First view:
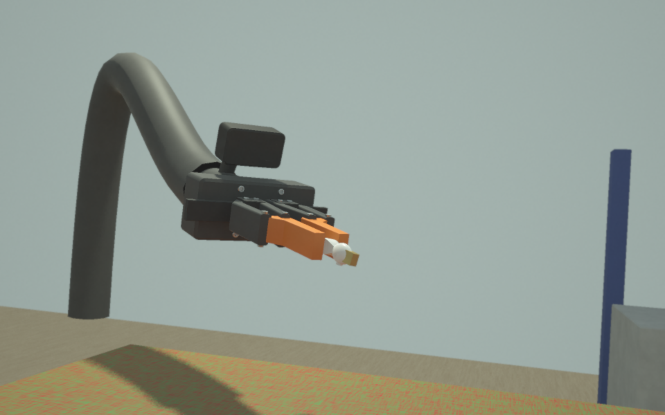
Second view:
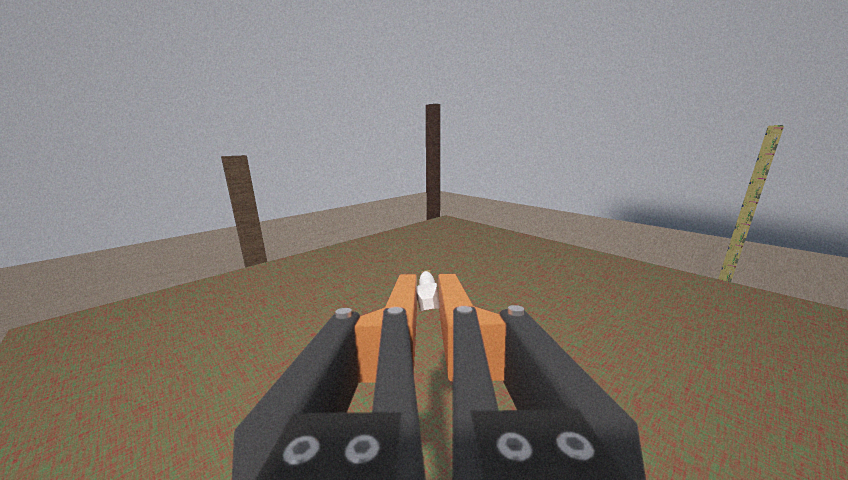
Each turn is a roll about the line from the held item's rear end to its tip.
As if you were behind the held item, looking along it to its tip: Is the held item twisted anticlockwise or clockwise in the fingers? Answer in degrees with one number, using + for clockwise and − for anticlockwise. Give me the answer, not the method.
-9
